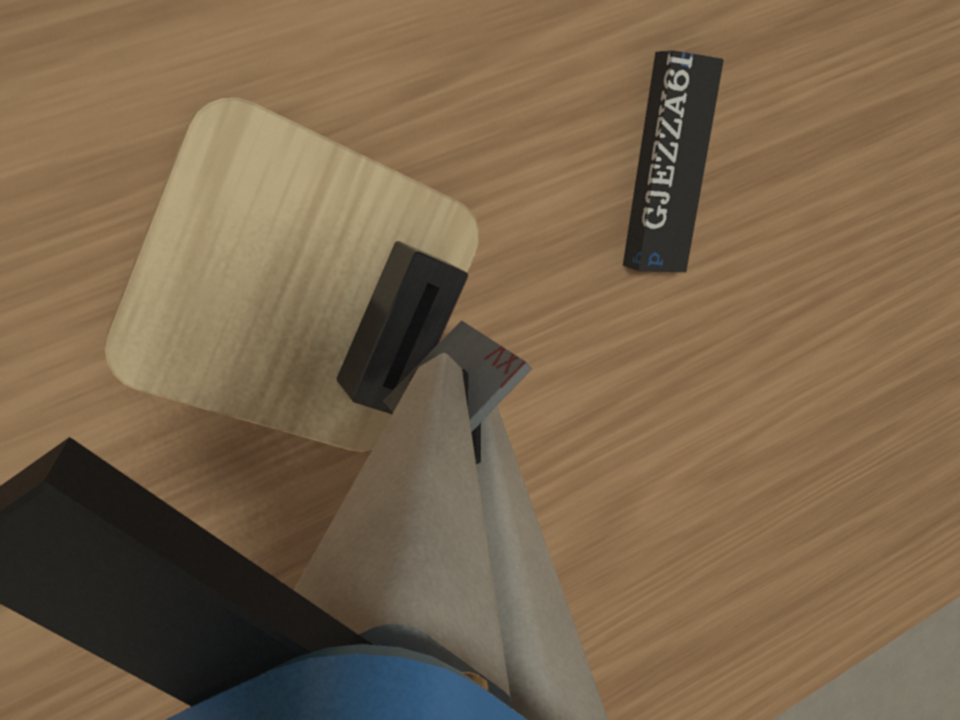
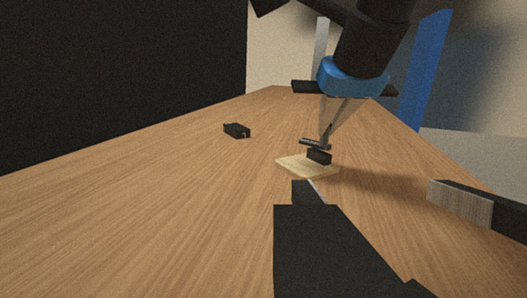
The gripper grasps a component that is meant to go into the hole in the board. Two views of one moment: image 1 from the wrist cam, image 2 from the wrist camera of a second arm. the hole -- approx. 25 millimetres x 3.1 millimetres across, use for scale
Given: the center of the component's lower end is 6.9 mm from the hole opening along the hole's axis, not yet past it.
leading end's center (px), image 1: (425, 363)
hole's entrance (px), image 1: (410, 337)
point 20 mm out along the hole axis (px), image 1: (443, 364)
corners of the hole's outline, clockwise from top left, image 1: (427, 282), (439, 287), (394, 390), (382, 386)
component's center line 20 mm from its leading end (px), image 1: (459, 392)
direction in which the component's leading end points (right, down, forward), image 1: [-0.39, -0.28, 0.88]
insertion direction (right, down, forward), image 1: [-0.40, -0.30, 0.87]
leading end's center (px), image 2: (323, 147)
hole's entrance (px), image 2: (319, 151)
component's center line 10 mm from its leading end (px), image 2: (323, 140)
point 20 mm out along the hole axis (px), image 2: (321, 137)
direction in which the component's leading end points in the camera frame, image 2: [-0.03, 0.94, 0.35]
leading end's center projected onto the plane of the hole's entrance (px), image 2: (322, 151)
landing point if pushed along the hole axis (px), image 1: (414, 353)

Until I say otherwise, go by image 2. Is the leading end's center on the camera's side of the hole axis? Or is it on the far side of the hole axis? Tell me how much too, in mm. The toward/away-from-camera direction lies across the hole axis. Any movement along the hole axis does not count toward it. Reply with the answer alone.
0.3 mm to the camera's side

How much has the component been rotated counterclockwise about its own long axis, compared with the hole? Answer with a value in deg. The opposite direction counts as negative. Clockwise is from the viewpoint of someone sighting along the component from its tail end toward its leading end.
-23

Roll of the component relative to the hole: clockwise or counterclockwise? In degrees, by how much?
23° clockwise

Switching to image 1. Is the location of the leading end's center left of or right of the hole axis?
right

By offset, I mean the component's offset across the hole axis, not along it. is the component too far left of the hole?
no
